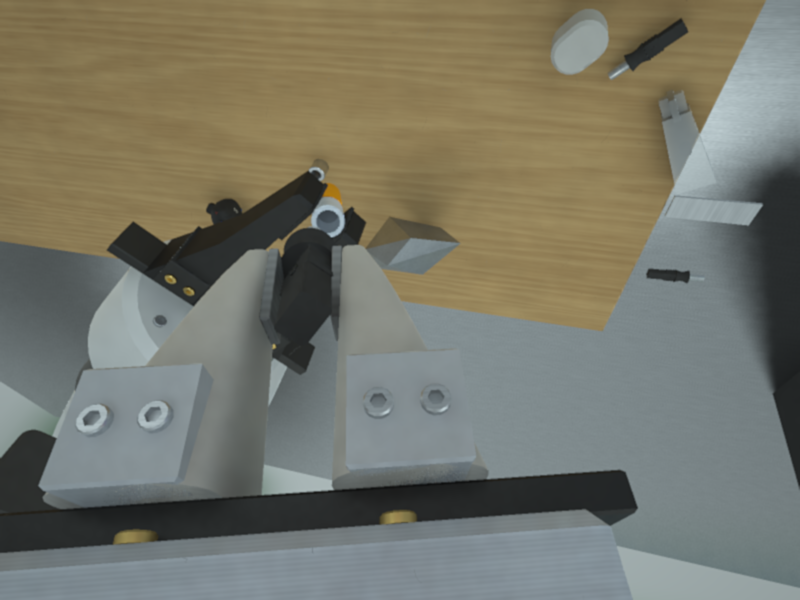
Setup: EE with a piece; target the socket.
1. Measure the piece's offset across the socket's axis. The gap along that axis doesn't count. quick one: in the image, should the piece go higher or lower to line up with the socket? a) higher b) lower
b
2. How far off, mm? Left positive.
4.3 mm
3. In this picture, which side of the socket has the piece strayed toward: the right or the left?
It has strayed toward the left.
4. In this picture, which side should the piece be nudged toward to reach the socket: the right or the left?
It should be nudged toward the right.
